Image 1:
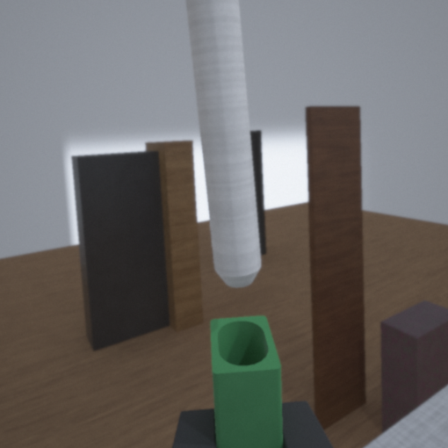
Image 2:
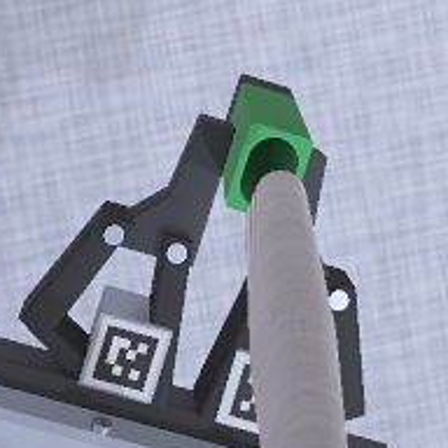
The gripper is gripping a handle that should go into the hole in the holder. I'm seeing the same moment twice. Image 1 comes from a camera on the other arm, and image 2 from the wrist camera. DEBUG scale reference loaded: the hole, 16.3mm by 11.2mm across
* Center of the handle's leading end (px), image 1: (238, 277)
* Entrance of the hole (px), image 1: (242, 341)
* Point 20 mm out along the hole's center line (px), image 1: (238, 260)
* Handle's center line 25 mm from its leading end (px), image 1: (228, 168)
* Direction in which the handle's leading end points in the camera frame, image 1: [0.10, 0.98, 0.17]
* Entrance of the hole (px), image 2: (269, 173)
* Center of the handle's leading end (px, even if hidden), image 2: (275, 200)
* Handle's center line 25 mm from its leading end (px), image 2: (281, 251)
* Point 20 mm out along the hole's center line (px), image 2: (277, 207)
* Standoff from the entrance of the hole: 16.0 mm
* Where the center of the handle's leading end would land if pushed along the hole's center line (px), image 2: (268, 174)
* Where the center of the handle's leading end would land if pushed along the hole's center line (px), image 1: (241, 341)
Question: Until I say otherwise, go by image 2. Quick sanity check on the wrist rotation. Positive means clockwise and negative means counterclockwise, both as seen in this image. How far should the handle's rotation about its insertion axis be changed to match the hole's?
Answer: -1.9°
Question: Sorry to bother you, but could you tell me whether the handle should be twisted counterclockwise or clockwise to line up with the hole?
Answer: Counterclockwise
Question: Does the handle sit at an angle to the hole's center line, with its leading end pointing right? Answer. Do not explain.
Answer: Yes
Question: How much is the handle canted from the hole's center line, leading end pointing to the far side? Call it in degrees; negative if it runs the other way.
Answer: +1.5
